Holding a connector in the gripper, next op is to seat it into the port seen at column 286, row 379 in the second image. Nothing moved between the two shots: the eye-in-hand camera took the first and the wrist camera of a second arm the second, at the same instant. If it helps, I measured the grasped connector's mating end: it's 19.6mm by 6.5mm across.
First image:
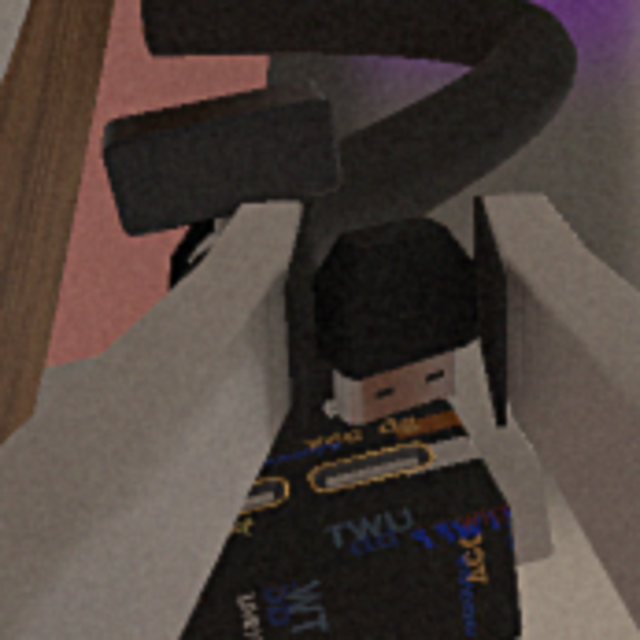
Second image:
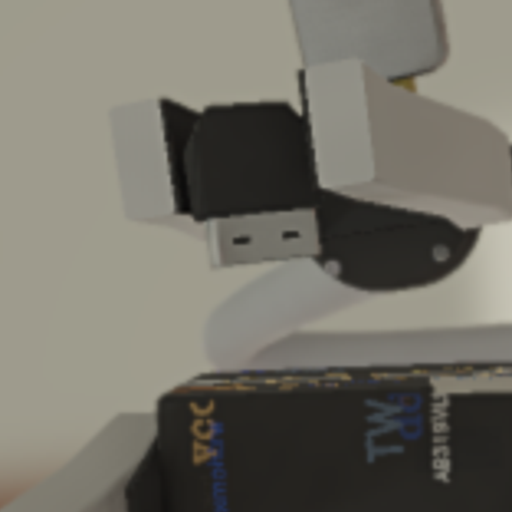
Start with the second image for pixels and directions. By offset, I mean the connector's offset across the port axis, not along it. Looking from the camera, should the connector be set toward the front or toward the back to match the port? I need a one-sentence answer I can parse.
It should be set toward the front.
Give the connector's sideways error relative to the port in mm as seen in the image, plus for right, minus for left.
-2.5 mm
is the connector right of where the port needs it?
no
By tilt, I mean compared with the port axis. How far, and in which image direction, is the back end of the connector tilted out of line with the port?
5° to the left
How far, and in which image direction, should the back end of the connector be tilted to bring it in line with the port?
5° to the right
